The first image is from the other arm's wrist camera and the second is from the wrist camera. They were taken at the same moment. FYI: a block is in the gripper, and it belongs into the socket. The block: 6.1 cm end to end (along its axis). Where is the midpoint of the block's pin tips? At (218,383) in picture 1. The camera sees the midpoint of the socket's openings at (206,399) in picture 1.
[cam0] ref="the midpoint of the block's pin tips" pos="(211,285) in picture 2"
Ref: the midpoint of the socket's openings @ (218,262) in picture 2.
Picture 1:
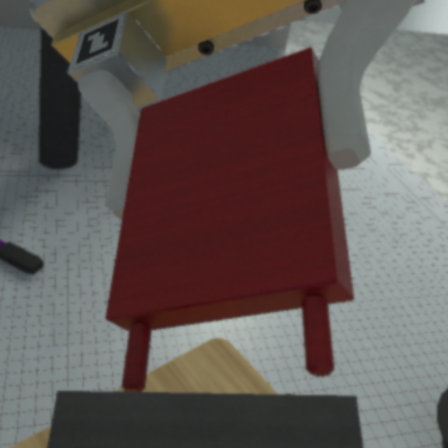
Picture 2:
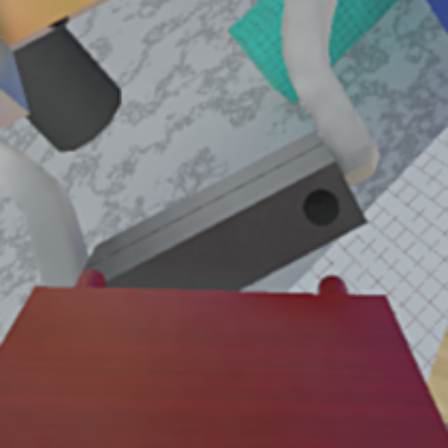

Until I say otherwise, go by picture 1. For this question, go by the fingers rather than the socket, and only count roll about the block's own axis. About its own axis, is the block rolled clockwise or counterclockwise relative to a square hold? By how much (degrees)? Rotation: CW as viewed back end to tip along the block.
0°
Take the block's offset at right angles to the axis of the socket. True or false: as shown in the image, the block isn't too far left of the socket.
True
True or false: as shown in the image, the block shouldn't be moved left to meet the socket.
False
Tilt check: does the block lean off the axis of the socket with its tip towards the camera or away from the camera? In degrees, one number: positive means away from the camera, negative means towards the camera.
-1
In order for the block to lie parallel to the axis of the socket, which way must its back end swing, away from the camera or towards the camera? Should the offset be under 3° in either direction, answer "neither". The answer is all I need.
neither
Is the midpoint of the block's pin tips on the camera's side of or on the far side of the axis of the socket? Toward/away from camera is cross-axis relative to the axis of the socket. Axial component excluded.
Far side
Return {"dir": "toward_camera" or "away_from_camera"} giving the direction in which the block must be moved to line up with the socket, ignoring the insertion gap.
{"dir": "toward_camera"}
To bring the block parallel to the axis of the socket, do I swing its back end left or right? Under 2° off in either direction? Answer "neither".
neither
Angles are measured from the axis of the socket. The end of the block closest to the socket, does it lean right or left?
It leans left.
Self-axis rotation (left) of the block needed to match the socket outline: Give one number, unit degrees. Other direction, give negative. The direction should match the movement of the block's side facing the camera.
-28
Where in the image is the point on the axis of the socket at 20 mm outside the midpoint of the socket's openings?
(209,269)
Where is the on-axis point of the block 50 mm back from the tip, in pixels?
(227,128)
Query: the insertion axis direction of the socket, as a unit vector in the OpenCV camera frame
[-0.02, 0.80, -0.60]
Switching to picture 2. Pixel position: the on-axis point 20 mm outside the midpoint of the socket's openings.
(217,324)
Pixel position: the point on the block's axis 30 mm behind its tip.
(203,414)
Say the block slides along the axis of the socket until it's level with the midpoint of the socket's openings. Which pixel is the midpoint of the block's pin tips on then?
(211,277)
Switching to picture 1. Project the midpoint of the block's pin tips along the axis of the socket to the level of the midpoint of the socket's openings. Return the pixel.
(218,402)
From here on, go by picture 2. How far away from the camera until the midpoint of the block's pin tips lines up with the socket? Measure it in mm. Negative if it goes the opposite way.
-2.1
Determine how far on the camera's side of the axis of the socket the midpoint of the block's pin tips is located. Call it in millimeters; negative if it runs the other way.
-2.1
